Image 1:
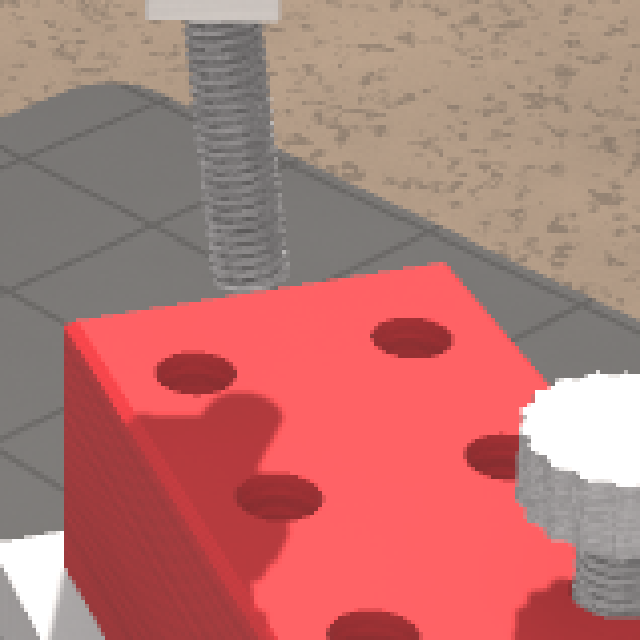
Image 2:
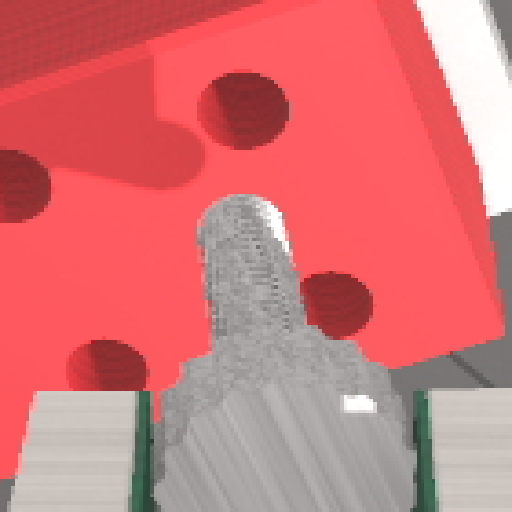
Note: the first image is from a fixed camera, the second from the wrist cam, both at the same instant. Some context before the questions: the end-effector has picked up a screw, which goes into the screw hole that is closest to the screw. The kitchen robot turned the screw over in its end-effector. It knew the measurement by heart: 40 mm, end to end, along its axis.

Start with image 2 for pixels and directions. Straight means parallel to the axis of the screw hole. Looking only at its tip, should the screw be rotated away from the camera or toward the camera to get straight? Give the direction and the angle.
Toward the camera, 7.2°
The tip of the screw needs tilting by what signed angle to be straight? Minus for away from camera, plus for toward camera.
+7.2°
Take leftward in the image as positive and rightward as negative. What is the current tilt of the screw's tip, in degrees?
5.4°
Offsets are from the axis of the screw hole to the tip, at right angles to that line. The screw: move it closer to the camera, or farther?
Closer
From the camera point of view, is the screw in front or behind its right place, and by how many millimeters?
Behind, 5.3 mm
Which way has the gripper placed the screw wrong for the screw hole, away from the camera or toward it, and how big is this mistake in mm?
Away from the camera, 5.3 mm.
